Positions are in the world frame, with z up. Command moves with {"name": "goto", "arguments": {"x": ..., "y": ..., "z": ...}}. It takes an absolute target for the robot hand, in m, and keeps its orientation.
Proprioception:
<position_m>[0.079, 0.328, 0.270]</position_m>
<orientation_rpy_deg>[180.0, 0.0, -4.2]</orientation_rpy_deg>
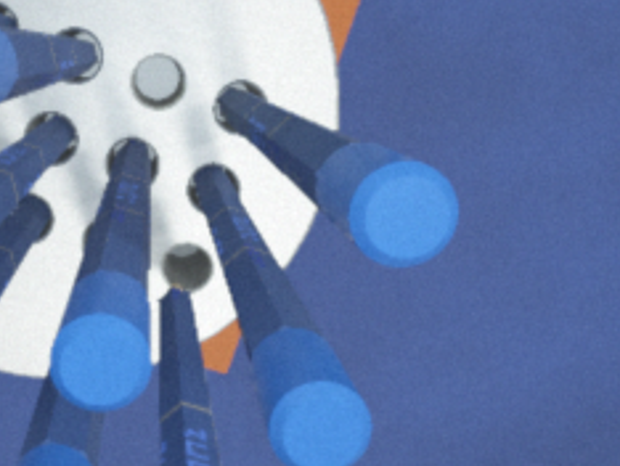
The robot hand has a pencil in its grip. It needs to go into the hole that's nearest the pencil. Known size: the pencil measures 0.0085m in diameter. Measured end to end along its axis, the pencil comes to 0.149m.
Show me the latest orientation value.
[180.0, 0.0, -4.2]
